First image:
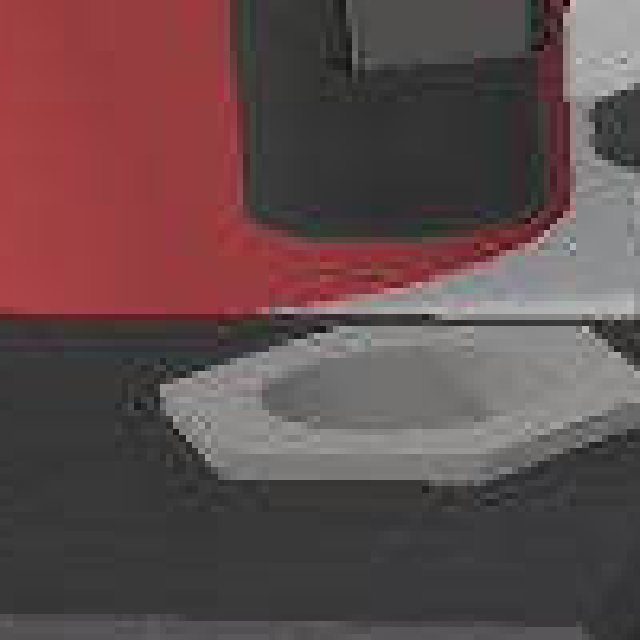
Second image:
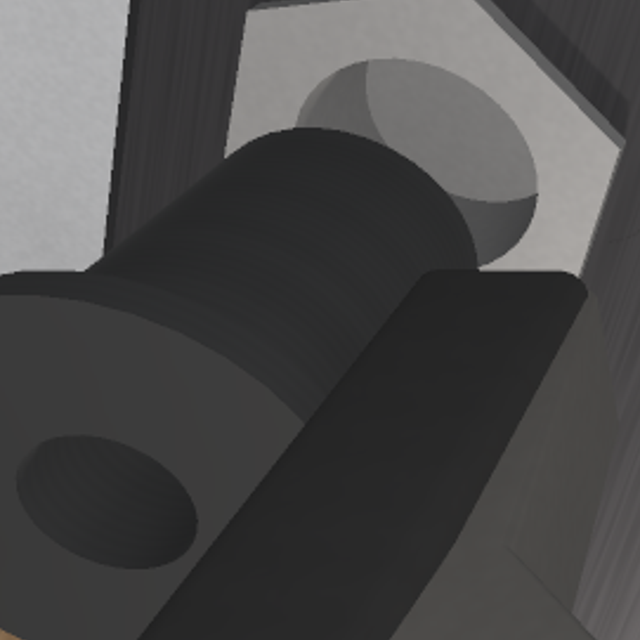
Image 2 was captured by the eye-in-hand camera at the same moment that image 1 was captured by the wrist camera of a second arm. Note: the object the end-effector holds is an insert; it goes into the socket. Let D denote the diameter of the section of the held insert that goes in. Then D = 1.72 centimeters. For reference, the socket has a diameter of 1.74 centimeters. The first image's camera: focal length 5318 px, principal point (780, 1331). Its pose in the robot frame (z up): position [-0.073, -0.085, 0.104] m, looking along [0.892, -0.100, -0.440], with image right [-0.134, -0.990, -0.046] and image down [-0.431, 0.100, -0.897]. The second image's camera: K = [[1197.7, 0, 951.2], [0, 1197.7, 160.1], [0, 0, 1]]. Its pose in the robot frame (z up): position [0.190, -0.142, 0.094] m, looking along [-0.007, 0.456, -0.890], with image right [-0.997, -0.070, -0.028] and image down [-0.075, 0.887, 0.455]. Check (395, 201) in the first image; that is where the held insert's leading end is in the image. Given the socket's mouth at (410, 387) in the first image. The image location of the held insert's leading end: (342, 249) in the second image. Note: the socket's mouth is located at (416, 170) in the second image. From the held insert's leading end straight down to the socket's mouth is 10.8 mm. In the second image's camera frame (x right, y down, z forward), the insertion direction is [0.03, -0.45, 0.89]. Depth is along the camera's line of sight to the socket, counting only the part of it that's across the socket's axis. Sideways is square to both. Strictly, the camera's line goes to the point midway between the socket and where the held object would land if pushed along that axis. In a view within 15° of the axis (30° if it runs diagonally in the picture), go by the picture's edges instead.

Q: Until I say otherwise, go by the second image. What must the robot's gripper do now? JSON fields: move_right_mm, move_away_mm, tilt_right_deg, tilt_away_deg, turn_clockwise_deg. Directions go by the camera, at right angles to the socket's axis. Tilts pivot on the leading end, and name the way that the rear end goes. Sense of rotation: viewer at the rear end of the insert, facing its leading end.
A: {"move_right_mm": 0.1, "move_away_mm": -0.1, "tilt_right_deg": 0, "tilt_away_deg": 0, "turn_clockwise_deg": 0}
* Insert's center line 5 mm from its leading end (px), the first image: (389, 114)
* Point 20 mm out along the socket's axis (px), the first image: (382, 40)
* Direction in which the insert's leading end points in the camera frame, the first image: [0.04, 0.89, 0.44]
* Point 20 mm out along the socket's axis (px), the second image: (266, 333)
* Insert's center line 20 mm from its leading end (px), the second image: (147, 461)
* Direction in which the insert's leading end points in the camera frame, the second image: [0.02, -0.45, 0.89]
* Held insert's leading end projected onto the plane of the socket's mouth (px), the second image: (415, 170)
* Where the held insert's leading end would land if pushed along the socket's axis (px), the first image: (409, 387)
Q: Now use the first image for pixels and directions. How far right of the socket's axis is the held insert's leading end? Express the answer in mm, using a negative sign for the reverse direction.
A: 0.0
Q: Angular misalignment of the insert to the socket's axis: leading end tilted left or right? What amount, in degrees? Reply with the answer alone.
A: 0°
